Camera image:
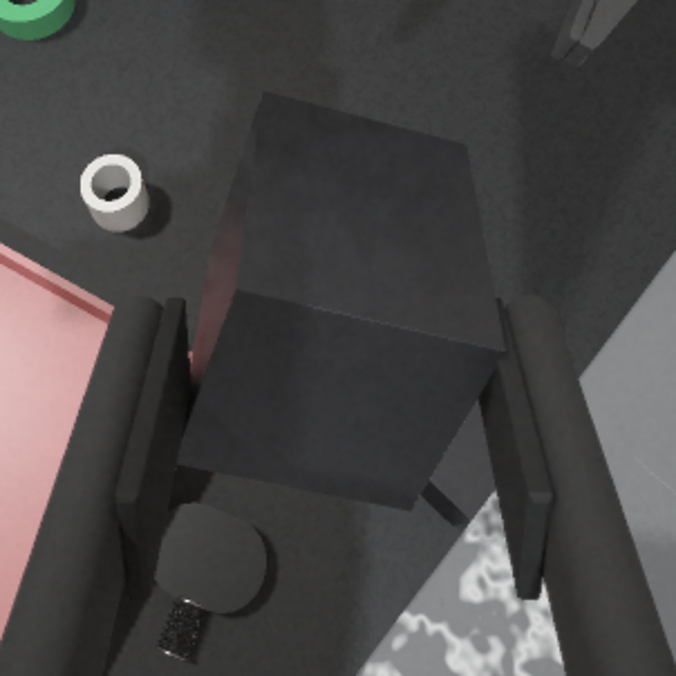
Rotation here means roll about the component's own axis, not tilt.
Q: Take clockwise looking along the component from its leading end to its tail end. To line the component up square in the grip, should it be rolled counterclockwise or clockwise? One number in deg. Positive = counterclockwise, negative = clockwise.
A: -17
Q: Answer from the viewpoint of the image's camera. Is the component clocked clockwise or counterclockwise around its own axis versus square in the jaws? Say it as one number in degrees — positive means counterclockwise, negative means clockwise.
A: -17
